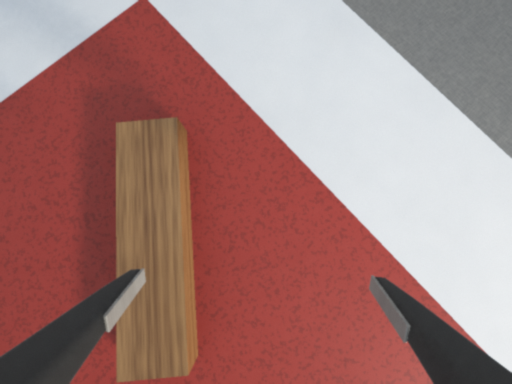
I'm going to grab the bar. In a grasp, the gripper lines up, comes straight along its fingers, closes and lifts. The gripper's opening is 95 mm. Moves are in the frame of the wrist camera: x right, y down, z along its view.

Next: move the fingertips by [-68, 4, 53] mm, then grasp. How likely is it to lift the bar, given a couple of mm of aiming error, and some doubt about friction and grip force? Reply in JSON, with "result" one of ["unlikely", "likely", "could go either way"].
{"result": "likely"}

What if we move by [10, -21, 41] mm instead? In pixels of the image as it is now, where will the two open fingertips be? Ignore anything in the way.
[193, 216] and [354, 221]

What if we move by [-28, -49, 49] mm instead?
[135, 169] and [288, 173]

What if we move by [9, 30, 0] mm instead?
[166, 345] and [390, 353]

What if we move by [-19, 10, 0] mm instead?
[100, 299] and [323, 306]
